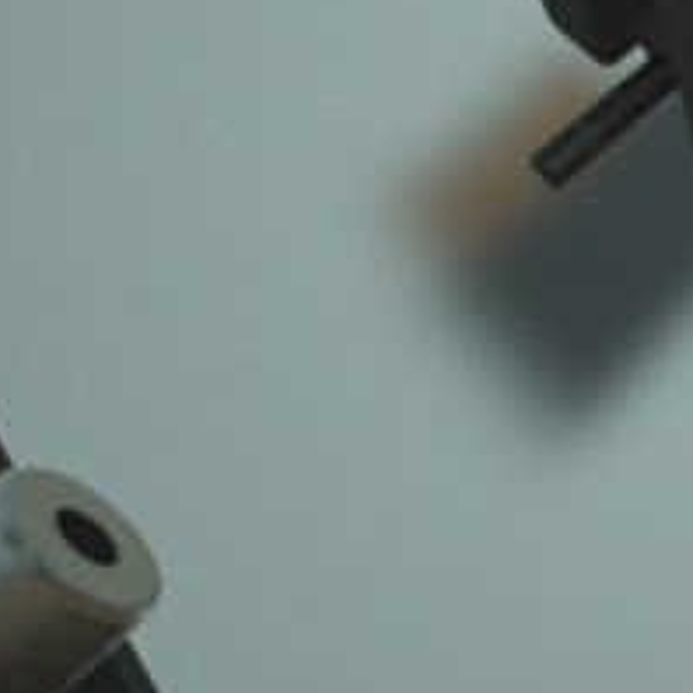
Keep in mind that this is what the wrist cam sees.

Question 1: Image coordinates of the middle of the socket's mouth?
[87, 537]
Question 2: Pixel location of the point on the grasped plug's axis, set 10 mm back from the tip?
[637, 94]
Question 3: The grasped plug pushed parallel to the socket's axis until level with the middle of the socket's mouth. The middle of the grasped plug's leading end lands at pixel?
[154, 498]
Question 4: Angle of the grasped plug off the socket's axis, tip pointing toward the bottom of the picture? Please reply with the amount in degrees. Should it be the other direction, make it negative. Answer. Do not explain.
0
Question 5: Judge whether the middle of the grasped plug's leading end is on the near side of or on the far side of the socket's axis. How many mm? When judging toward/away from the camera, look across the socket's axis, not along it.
Far side, 9.8 mm
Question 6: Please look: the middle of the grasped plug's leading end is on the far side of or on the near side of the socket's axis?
Far side
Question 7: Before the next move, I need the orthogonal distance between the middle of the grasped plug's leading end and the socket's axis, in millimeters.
9.8 mm
